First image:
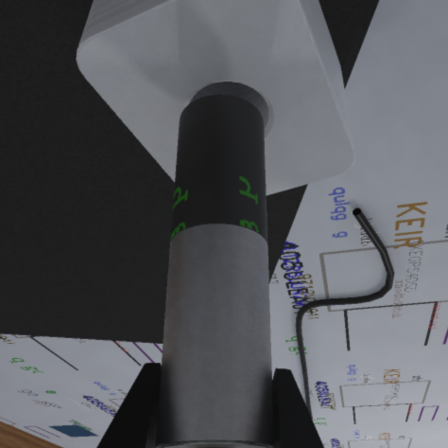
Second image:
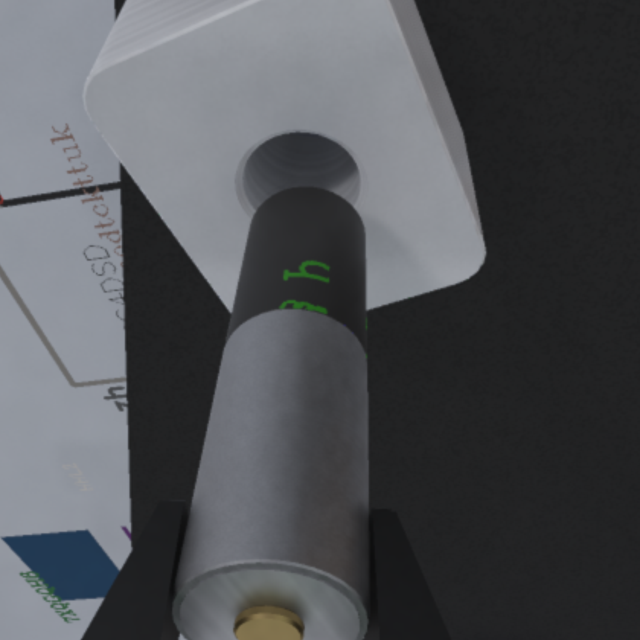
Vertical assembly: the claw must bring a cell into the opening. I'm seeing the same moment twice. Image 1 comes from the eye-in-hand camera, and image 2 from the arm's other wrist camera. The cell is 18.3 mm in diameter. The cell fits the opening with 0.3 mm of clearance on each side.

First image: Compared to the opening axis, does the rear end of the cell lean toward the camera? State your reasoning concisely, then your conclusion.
If it were straight, the cell would be seen about 42° from end-on
It's seen about 49° from end-on
Its rear end leans 49 - 42 = 7° away from the camera, so its tip points toward the camera
So: No
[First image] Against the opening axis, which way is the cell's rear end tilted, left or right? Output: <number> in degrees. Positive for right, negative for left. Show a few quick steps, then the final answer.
Tip at (221, 123)
50 mm back along its center line: (217, 352)
If it were straight, that would be at (211, 341)
The difference has a component of 5.8 px right
At about 6.11 px/mm, that's 5.8 / 6.11 = 0.9 mm
Its rear end leans asin(0.9 / 50) = 1° that way, so its tip points left
So: 1
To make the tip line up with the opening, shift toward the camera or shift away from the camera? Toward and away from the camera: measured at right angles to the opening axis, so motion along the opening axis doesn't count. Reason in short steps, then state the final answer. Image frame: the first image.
The first image: tip at (221, 123), opening at (228, 118)
The second image: tip at (307, 236), opening at (301, 187)
Let g be the gap along the axis, d the offset away from the first image's camera, and s the offset to the right in the first image
s ≈ -1.5 mm
In the first image it looks 1.2 mm out along the axis: 0.67 g + 0.75 d + 0.01 s = 1.2
In the second image it looks 7.5 mm out along the axis: 0.58 g - 0.81 d + 0.01 s = 7.5
Solving: g = 6.8 mm, d = -4.4 mm
So: Away
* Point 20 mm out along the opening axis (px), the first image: (226, 183)
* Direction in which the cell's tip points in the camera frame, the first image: [-0.01, -0.88, 0.47]
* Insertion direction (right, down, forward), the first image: [0.01, -0.82, 0.57]
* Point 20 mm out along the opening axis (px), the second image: (294, 270)
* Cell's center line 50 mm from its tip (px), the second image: (282, 491)
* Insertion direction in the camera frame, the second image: [0.03, -0.69, 0.72]
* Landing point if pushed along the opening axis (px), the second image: (309, 210)
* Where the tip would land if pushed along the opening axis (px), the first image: (222, 103)
